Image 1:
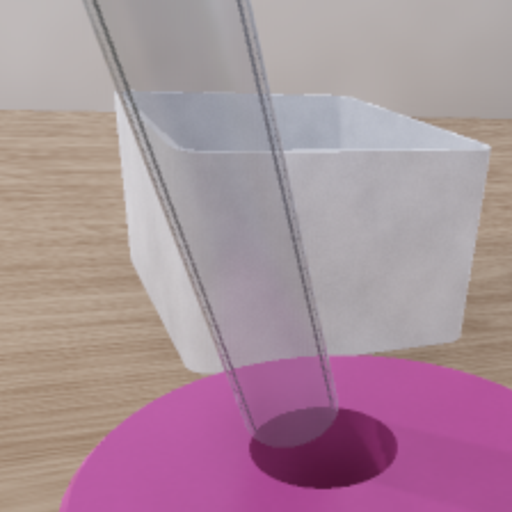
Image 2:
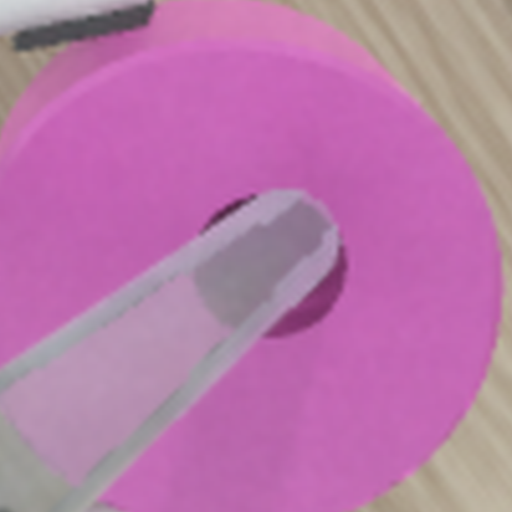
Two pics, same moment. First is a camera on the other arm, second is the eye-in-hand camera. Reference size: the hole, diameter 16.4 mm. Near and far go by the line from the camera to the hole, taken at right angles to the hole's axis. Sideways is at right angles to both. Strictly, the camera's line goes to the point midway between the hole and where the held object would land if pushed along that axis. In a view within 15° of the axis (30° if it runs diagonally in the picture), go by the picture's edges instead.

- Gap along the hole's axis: 2.9 mm
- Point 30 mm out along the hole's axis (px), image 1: [321, 157]
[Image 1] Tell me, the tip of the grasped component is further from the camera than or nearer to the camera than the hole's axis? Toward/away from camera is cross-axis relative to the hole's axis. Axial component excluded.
Further
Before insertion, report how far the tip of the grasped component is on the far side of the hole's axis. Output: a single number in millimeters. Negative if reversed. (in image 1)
2.7
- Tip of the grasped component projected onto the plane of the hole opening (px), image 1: [292, 432]
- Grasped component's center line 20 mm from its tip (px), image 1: [246, 262]
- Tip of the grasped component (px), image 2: [287, 238]
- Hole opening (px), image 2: [268, 266]
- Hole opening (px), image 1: [323, 444]
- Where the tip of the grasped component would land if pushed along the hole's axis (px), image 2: [284, 230]
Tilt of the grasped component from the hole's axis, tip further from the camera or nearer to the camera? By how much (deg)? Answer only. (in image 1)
18° further
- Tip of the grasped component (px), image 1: [291, 409]
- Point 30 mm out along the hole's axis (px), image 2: [301, 368]
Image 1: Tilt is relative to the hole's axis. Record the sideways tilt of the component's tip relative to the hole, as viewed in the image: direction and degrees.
Right, 10°
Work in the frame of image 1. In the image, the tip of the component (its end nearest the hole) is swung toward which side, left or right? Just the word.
right
